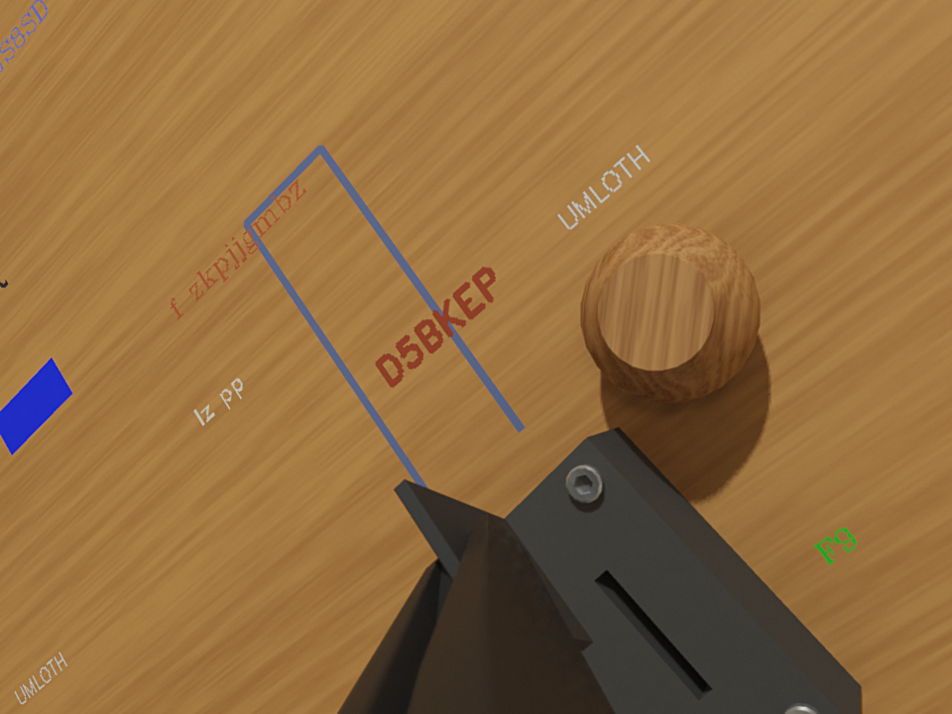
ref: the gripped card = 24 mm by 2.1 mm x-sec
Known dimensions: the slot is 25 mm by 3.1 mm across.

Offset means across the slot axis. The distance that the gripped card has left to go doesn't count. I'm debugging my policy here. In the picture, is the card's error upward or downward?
Upward
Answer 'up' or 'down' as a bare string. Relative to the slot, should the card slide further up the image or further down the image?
down
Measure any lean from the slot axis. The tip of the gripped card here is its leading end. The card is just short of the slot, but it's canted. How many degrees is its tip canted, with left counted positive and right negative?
-5°
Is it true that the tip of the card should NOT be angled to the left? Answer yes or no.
no
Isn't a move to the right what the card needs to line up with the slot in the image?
Yes
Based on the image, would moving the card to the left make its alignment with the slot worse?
Yes
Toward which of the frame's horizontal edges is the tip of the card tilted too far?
Toward the bottom edge
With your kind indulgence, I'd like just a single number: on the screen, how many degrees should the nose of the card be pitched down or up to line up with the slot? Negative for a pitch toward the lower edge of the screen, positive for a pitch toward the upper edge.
+19°
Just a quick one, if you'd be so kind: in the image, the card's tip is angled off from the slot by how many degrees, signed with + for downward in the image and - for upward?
+19°
